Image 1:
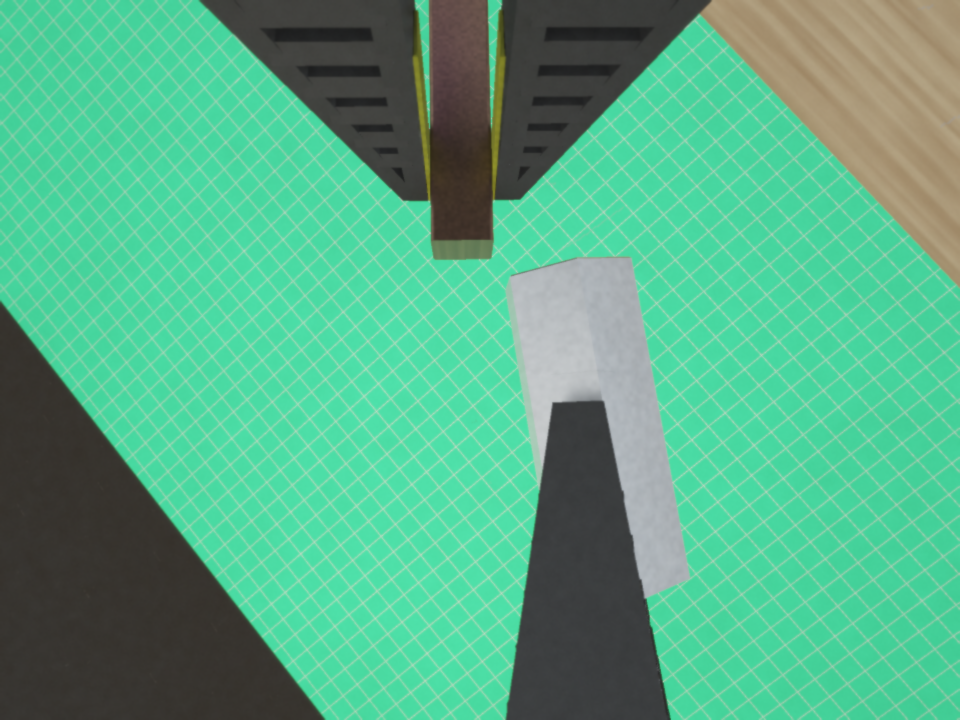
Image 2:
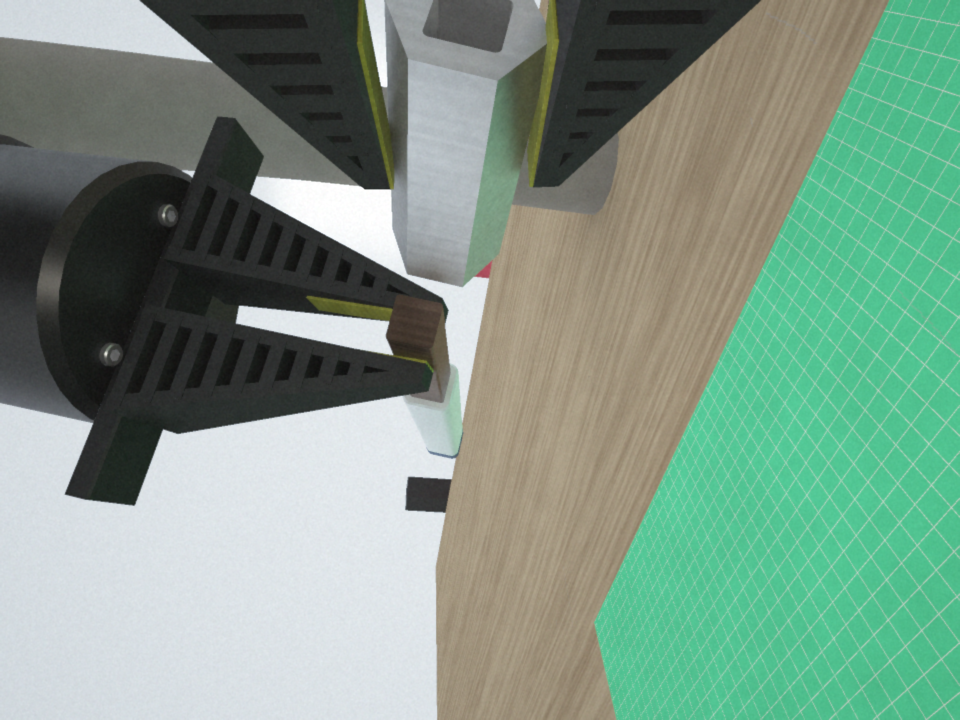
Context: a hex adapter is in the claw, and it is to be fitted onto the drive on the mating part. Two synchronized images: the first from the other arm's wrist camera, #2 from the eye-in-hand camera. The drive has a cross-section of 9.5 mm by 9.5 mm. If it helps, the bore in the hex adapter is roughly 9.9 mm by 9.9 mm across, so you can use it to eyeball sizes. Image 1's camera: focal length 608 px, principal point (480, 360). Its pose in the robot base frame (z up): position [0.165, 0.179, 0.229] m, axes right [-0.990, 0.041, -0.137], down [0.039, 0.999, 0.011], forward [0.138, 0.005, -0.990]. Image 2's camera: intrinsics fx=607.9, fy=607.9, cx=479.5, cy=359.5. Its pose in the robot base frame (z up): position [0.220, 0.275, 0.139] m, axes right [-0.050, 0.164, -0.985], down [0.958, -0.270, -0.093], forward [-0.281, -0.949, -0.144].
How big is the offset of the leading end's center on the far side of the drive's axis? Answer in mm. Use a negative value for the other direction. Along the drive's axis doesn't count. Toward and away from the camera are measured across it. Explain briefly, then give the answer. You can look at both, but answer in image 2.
Image 2: leading end at (445, 242), drive at (414, 321)
Image 1: leading end at (564, 273), drive at (462, 250)
Let g be the gap along the axis, d the offset away from image 2's camera, and s the offset to the right in image 2
s ≈ 8.4 mm
In image 2 it looks 13.6 mm out along the axis: 0.35 g + 0.93 d - 0.09 s = 13.6
In image 1 it looks 3.7 mm out along the axis: 0.95 g - 0.12 d + 0.29 s = 3.7
Solving: g = 3.1 mm, d = 14.3 mm
So: +14.3
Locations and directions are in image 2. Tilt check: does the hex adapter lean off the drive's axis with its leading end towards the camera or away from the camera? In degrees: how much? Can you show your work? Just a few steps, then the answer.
Leading end at (445, 242)
30 mm back along its center line: (457, 129)
If it were straight, that would be at (437, 148)
The difference has a component of 18.4 px away from the camera
At about 5.7 px/mm, that's 18.4 / 5.7 = 3.2 mm
Its rear end leans asin(3.2 / 30) = 6° that way, so its leading end points towards the camera
So: Towards, 6 degrees
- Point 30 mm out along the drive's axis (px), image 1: (465, 444)
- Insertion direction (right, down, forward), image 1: [-0.02, -0.99, 0.14]
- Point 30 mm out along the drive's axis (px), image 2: (396, 251)
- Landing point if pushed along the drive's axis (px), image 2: (446, 249)
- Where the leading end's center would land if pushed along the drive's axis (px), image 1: (563, 254)
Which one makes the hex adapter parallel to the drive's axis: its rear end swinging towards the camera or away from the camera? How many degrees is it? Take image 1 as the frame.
Towards, 5 degrees
